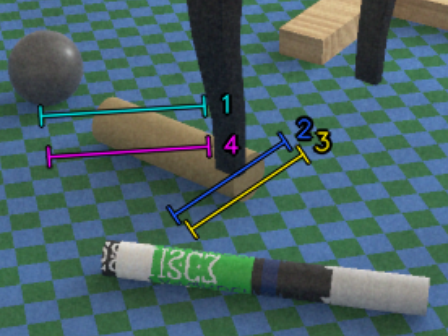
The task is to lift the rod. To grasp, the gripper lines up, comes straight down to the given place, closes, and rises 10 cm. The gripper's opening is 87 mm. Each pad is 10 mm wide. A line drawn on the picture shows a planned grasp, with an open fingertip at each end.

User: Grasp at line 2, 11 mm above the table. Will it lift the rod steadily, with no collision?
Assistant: Yes.
